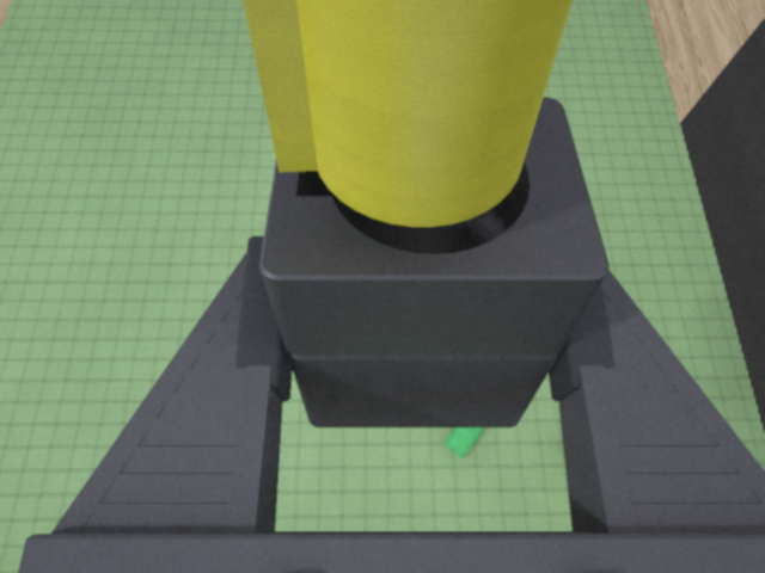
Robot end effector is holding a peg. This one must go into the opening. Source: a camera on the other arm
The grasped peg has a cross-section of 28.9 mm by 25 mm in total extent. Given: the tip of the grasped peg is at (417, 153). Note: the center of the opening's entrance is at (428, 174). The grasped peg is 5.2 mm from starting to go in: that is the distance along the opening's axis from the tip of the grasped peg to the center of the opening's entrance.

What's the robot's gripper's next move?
Roll the peg 4° clockwise, as seen from its tail end. Shift the peg 2 mm right and 2 mm to the far side. Then slide it straight in.
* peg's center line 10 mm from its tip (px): (423, 82)
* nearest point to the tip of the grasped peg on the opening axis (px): (431, 144)
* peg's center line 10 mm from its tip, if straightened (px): (422, 81)
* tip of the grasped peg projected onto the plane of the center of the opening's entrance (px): (415, 183)
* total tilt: 1°
